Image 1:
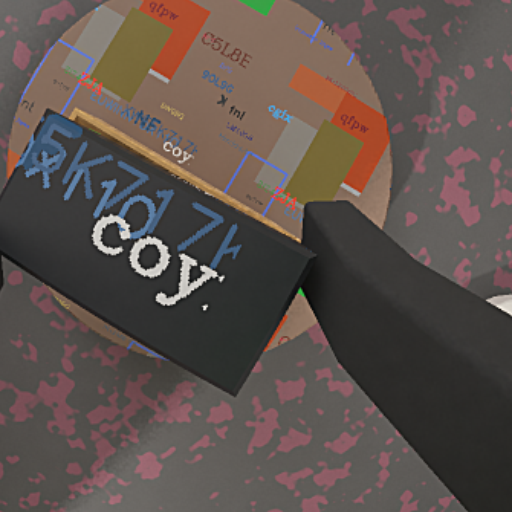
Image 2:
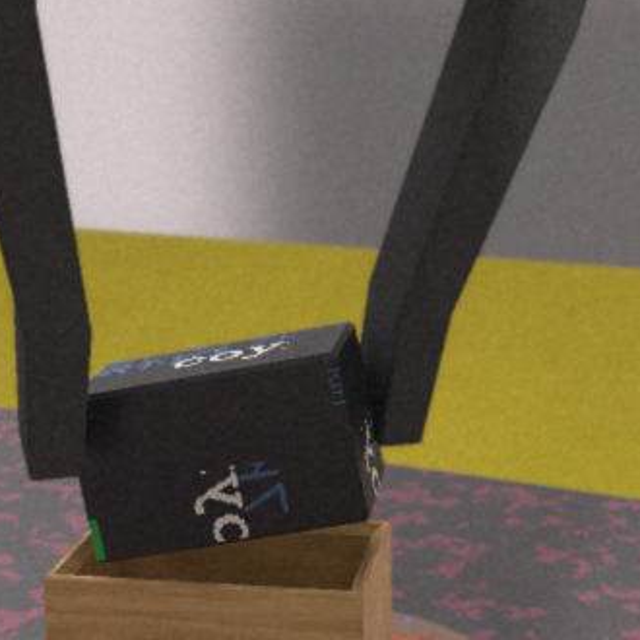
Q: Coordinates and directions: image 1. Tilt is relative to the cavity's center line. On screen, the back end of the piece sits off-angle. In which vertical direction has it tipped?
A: Up

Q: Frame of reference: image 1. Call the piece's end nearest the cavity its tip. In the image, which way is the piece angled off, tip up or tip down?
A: Tip down

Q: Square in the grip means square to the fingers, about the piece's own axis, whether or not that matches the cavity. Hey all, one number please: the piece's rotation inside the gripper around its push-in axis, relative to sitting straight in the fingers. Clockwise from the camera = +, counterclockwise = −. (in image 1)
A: 29°

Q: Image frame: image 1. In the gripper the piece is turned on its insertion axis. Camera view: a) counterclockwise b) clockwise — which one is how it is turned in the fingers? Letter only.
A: b

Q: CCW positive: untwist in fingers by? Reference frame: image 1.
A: +29°

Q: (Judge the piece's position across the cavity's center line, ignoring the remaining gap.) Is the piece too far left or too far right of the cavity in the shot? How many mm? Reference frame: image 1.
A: Right, 5 mm

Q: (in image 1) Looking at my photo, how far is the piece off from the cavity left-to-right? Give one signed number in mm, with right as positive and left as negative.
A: +5 mm

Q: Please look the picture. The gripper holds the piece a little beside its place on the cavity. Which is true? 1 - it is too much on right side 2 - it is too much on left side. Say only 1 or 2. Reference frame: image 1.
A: 1

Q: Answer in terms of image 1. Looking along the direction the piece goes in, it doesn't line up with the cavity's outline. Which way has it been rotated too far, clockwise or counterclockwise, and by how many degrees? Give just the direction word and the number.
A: counterclockwise 2

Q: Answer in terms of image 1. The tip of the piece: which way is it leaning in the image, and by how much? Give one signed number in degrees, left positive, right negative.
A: -9°
